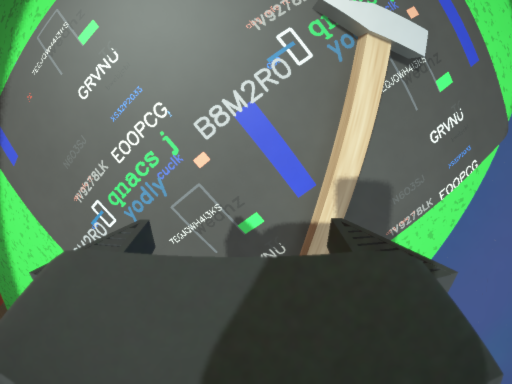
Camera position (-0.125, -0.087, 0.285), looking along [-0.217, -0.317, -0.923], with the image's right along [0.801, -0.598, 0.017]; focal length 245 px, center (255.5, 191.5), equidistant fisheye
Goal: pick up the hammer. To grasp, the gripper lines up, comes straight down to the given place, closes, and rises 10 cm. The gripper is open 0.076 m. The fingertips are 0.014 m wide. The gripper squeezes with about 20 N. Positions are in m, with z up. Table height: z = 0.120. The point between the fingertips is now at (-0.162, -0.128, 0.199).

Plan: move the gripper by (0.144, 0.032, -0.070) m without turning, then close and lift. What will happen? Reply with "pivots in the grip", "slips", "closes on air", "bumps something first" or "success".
bumps something first

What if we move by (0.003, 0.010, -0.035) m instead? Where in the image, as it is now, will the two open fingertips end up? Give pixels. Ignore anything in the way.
(165, 184) and (306, 183)

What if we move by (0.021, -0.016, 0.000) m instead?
(210, 235) and (381, 229)
